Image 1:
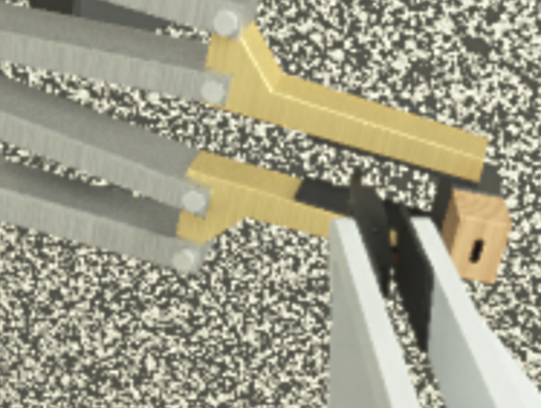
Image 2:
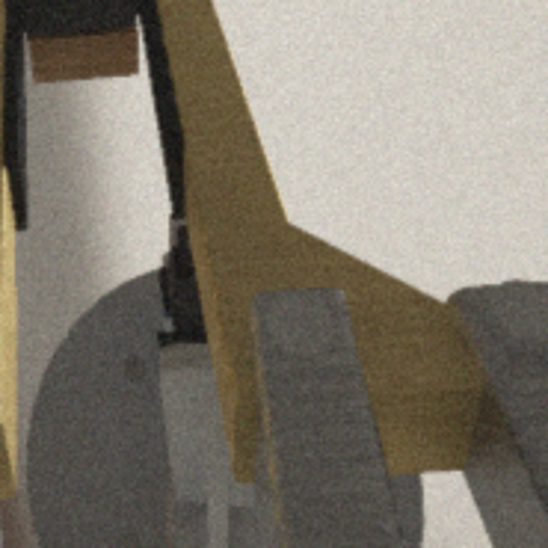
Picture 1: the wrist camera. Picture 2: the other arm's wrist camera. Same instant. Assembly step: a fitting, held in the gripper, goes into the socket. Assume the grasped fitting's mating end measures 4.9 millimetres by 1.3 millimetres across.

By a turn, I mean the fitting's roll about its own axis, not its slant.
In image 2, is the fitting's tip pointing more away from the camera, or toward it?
Toward
